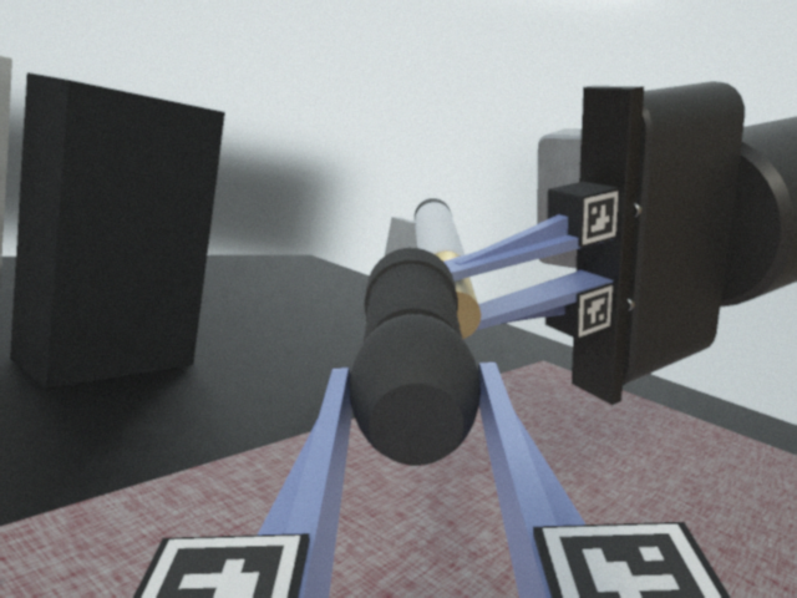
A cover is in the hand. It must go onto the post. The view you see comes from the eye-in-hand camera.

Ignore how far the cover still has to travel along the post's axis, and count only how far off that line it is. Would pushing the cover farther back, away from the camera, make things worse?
No

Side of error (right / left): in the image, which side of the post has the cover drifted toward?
Left

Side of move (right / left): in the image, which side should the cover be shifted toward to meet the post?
Right
